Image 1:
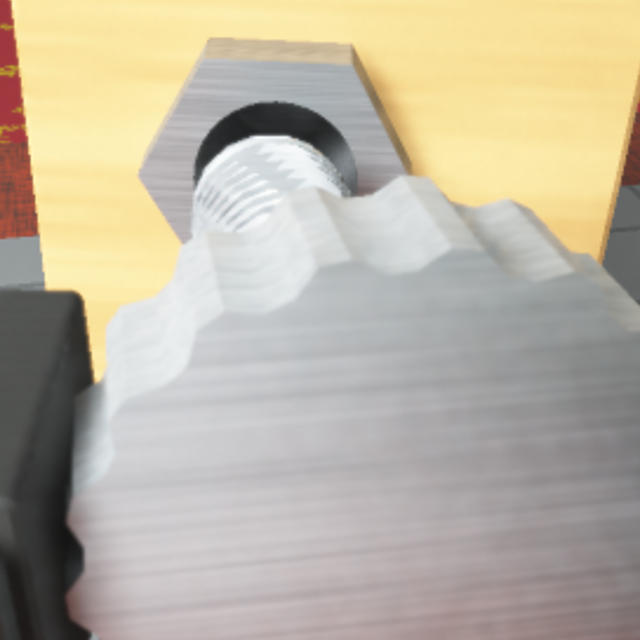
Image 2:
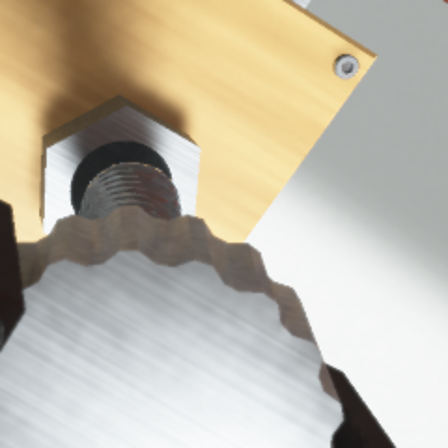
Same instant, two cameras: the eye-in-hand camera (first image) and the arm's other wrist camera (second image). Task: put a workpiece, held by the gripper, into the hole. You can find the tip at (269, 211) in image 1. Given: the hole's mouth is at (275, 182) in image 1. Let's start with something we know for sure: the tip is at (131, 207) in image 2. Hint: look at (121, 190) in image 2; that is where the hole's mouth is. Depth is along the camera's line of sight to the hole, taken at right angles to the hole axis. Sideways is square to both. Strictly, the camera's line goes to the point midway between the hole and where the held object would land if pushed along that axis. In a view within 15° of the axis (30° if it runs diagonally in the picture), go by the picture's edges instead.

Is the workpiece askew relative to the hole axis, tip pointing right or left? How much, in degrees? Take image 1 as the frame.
10° left

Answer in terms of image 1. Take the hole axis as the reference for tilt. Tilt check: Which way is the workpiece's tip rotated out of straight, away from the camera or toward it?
The tip is rotated 6° away from the camera.

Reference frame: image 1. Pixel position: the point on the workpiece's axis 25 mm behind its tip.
(300, 294)

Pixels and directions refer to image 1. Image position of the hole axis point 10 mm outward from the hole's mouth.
(271, 216)

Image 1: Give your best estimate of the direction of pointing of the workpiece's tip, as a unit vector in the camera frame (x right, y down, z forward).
[-0.16, -0.55, 0.82]

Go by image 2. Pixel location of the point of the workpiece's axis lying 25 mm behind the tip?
(132, 264)

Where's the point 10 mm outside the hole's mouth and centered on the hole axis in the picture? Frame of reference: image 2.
(131, 209)

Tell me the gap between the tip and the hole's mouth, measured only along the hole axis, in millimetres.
8.6

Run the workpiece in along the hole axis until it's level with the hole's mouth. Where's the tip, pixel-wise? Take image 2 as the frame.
(123, 191)

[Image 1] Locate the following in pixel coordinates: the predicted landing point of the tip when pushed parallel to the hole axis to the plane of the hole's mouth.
(272, 181)

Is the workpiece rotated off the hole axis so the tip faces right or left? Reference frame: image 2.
right
